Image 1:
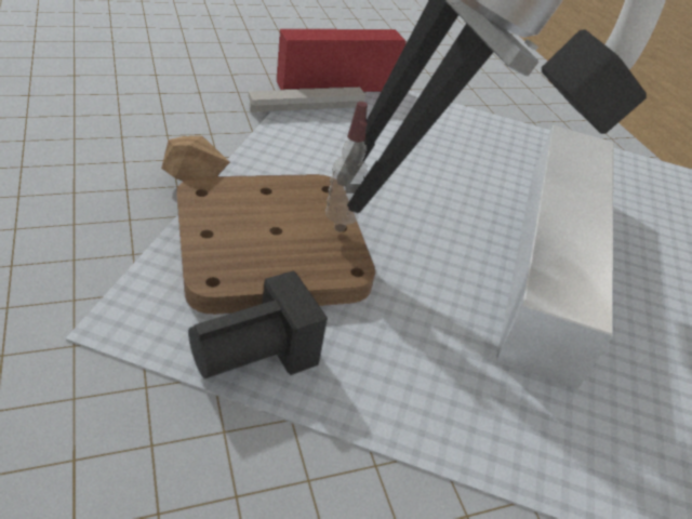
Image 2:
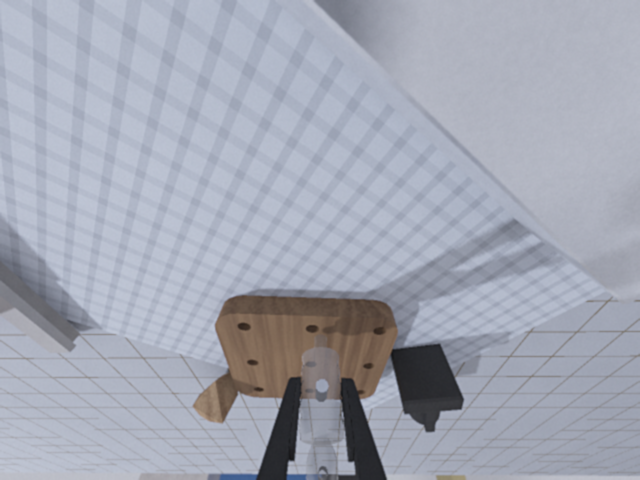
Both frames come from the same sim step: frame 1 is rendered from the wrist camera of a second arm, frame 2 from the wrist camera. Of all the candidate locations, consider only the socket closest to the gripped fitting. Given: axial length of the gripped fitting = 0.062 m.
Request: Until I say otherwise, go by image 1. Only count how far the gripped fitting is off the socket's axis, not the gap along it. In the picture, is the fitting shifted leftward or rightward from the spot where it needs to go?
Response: It's shifted leftward.
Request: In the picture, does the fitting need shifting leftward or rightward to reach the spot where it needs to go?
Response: It needs shifting rightward.
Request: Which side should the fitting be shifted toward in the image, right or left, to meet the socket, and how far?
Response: Right, 1 mm
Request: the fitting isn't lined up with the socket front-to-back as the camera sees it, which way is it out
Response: forward, toward the camera
